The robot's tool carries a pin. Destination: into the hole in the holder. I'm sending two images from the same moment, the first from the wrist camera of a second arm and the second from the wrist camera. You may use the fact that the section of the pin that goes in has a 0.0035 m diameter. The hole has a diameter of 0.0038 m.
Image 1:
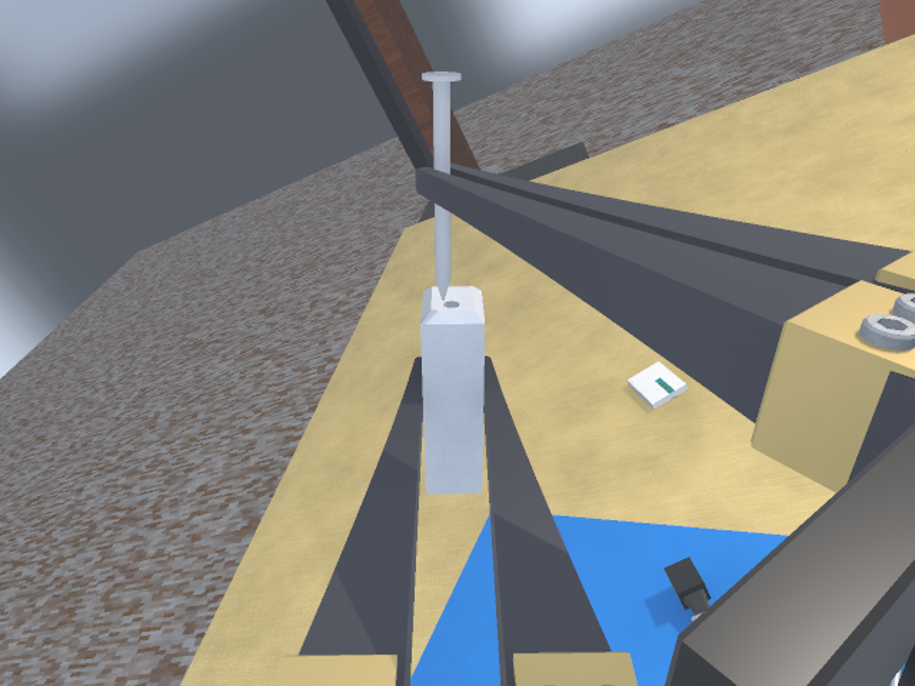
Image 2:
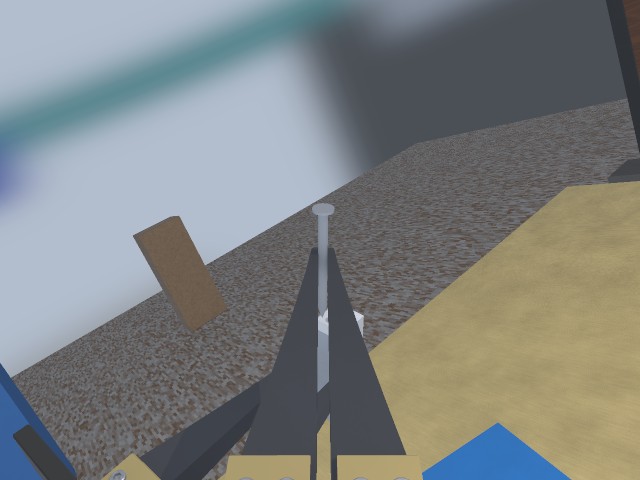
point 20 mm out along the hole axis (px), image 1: (450, 221)
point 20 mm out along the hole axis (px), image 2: (330, 279)
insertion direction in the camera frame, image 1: [0.00, 0.88, 0.47]
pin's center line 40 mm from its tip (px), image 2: (323, 228)

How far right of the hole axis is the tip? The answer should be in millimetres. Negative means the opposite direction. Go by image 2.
-3.1

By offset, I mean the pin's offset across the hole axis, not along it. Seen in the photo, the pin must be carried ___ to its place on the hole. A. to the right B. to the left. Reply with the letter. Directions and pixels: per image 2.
A
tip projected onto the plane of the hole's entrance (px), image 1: (443, 309)
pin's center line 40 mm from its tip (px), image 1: (441, 117)
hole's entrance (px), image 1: (451, 304)
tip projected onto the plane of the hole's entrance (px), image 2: (322, 321)

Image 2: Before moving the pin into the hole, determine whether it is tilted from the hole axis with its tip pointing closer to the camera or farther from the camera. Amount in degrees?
0°
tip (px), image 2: (322, 316)
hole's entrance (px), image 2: (330, 319)
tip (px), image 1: (443, 300)
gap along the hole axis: 2.4 mm

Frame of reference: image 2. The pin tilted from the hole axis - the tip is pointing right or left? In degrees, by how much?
left, 1°

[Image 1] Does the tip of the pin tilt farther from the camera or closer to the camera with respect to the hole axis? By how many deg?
closer, 1°

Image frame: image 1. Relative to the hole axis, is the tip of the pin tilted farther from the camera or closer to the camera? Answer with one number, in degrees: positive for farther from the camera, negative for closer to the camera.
-1
